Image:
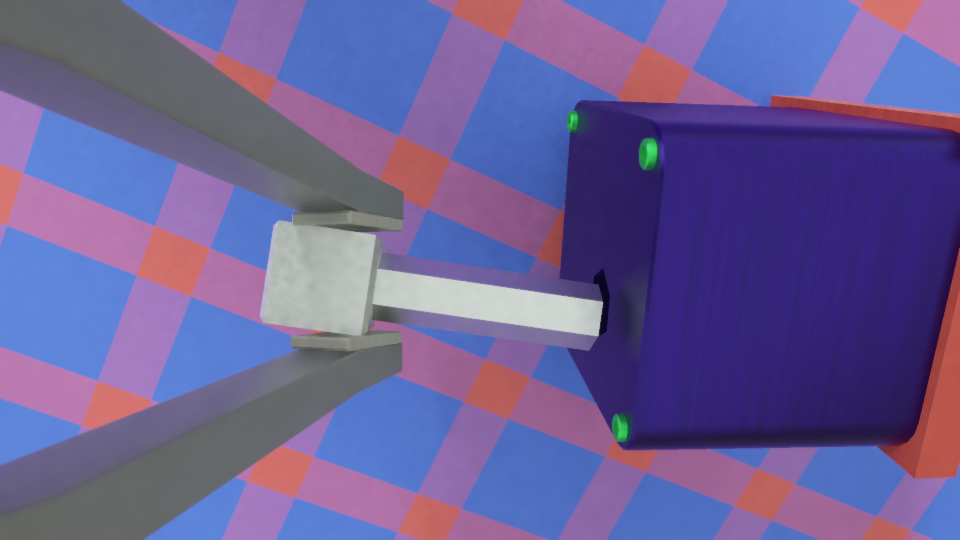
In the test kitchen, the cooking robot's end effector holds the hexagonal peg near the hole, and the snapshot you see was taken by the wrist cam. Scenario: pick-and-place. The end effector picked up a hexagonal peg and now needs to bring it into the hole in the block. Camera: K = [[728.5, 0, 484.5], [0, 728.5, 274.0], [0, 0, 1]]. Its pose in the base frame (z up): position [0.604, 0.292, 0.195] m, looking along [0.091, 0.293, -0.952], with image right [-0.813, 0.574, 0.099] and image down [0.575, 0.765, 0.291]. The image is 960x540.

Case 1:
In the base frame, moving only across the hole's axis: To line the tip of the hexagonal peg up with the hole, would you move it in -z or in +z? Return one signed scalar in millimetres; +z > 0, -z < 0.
-8.8
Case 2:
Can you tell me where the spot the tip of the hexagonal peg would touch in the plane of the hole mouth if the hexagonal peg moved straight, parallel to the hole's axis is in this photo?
(610, 317)
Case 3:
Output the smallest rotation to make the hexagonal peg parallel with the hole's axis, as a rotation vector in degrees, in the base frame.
[-2, -3, 7]
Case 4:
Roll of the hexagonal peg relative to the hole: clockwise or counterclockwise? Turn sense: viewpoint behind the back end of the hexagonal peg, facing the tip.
counterclockwise
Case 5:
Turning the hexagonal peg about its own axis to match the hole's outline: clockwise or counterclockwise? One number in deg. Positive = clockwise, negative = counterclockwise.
17
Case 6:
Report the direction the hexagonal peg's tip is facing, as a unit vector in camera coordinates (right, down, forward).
[0.99, 0.15, 0.08]
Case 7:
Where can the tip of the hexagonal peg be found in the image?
(593, 317)
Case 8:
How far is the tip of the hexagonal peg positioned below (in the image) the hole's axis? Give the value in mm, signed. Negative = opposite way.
3.1
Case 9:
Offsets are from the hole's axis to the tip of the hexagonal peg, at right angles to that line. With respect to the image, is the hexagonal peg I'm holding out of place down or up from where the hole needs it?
down
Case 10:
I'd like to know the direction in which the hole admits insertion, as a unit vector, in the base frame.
[-0.79, 0.61, 0.00]
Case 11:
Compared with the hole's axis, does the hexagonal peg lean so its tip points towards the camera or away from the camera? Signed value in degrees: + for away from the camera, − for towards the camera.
-1
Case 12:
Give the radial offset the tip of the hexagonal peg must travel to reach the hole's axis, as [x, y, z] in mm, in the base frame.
[-0.1, -0.1, -8.8]
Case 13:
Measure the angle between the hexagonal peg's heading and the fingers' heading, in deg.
65
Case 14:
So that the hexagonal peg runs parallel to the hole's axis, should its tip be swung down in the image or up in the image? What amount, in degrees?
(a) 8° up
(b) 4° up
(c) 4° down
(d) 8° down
a
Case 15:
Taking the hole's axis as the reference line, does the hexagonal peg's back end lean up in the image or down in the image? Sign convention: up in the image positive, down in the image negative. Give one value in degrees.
8
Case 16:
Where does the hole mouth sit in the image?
(600, 303)
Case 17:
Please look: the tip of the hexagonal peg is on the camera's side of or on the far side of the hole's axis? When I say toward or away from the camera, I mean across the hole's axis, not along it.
camera's side
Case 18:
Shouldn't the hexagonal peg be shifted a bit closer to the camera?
No
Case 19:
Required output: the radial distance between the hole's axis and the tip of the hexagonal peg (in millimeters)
8.8
